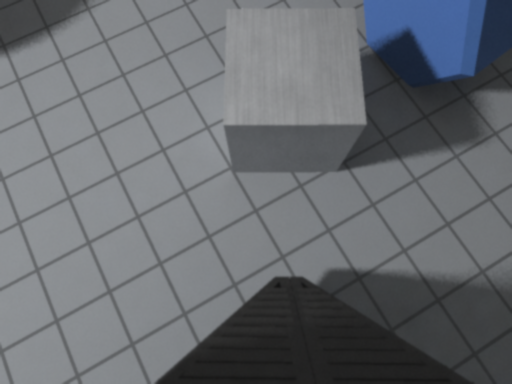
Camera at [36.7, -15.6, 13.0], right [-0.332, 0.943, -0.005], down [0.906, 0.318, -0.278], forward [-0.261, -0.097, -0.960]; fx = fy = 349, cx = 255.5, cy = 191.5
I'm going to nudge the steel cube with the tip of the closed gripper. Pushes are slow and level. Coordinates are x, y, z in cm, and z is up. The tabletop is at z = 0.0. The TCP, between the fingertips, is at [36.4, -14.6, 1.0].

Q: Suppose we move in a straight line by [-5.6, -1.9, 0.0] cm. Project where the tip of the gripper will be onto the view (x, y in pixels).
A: [286, 133]

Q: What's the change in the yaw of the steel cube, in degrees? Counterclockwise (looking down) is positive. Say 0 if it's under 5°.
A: 0
